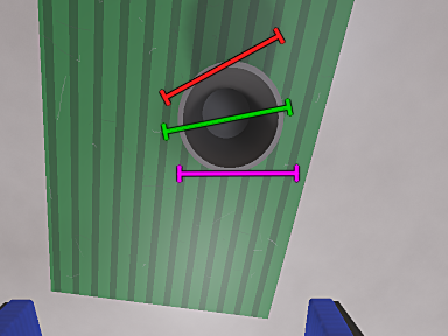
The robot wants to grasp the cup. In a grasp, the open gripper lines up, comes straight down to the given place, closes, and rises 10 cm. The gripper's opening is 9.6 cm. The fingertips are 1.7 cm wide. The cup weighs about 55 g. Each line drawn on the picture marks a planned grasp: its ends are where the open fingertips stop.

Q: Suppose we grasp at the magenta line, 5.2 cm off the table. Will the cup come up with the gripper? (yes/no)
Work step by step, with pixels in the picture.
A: Open fingertips: [179, 173] and [296, 173]
Way in: clear.
The fingers overlap it by 3.3 cm from their tips.
They meet a corner or a slope.
That's too steep for friction to hold.
Answer: no
